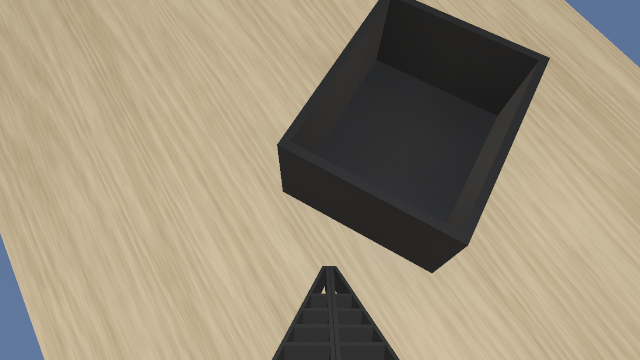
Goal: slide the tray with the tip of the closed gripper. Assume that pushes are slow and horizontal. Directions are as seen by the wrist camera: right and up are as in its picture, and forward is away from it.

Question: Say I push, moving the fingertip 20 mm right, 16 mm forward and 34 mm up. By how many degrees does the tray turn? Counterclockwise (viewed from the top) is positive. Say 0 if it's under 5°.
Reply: 0

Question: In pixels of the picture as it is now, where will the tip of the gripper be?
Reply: (370, 196)

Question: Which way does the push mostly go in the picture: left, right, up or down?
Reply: up

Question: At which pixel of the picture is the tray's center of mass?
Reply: (406, 134)

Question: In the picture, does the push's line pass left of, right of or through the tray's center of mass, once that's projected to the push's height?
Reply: Through it
